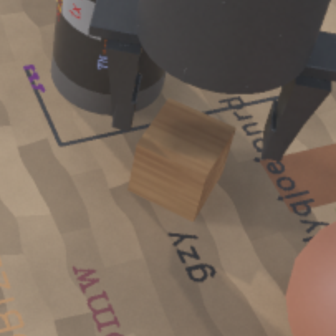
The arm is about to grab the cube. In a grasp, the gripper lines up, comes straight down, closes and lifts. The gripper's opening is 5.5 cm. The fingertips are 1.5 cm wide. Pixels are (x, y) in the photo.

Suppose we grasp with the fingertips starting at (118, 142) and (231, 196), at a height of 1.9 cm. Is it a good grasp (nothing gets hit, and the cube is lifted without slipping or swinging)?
Yes
